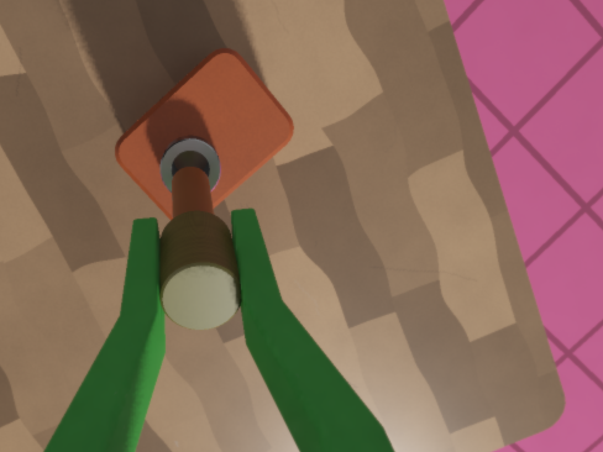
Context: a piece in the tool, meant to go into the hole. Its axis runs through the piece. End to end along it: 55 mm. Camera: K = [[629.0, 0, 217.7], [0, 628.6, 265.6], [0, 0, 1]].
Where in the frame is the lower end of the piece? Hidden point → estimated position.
(190, 183)
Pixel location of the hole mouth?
(190, 169)
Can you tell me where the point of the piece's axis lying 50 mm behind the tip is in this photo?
(200, 286)
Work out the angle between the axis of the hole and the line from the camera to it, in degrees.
9°
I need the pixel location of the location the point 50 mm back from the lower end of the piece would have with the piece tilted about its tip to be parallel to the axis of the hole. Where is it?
(190, 227)
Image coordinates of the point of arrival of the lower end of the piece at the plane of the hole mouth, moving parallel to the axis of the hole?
(190, 171)
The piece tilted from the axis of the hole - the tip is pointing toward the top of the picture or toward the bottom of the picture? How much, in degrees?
up, 15°
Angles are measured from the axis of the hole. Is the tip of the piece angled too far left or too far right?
Too far left
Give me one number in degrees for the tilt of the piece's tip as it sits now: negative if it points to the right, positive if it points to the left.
+2°
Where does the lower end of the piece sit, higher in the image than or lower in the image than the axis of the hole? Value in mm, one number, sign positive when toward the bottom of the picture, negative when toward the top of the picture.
0.6
